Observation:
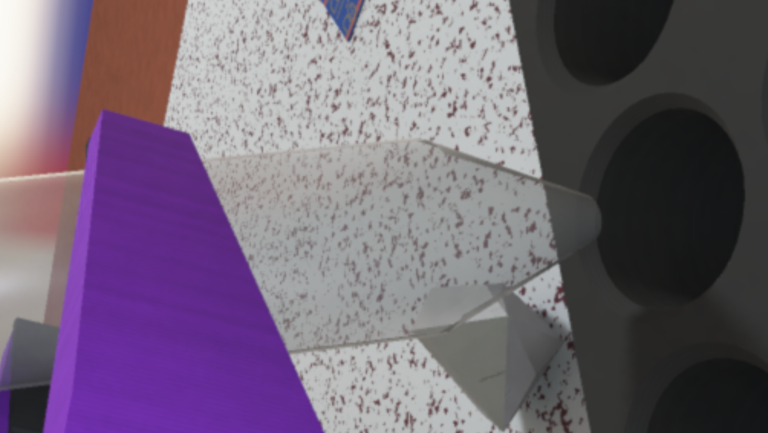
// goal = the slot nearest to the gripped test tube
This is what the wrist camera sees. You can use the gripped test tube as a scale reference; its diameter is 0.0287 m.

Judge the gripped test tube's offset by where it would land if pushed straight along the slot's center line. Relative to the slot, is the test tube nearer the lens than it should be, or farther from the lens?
Farther
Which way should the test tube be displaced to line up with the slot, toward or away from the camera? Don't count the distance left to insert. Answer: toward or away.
toward
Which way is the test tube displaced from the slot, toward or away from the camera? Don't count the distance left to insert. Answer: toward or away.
away
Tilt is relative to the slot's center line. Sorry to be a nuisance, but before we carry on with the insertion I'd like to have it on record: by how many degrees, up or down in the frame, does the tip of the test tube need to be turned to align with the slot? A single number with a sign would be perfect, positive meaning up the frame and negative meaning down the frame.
-10°
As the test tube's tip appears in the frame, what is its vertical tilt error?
Tip tilted up
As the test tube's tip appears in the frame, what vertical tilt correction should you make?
Tip tilted down
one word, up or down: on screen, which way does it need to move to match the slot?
up
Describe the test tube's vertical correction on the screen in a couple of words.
Move it up
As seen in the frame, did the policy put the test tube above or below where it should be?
Below
